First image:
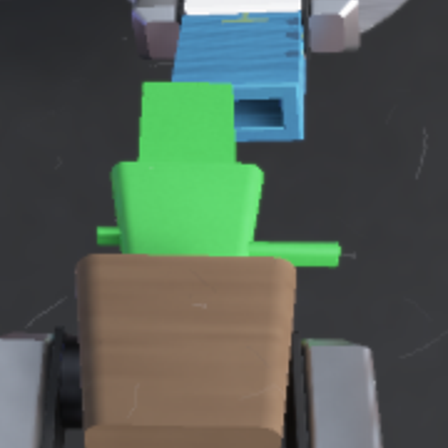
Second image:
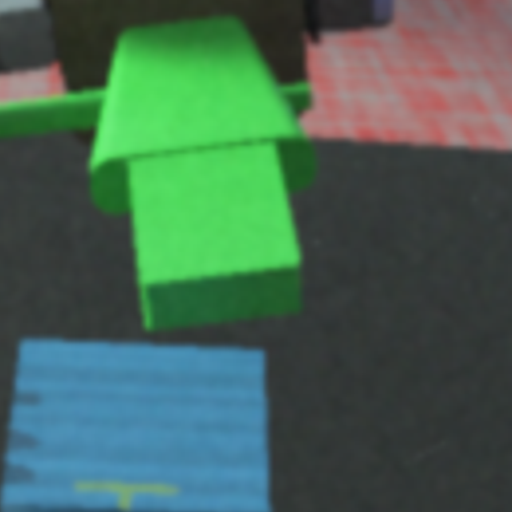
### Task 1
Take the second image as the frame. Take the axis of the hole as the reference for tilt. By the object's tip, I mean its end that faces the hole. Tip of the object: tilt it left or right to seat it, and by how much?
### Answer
Left by 5°
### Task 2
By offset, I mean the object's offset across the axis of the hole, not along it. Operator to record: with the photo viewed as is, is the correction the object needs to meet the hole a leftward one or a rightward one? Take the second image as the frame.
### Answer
Leftward
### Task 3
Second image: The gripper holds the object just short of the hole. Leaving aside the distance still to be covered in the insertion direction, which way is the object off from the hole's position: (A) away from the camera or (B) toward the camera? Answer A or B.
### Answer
B
